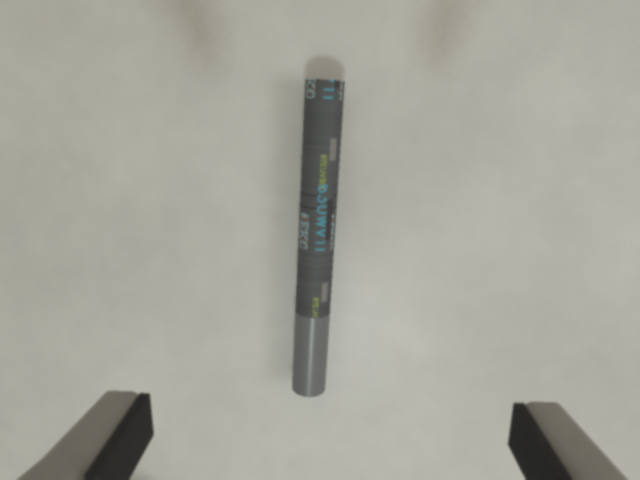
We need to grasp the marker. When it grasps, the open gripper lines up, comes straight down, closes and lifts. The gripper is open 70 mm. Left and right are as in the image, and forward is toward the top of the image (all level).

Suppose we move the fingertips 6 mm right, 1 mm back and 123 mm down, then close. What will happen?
It's held firmly, and lifts cleanly.
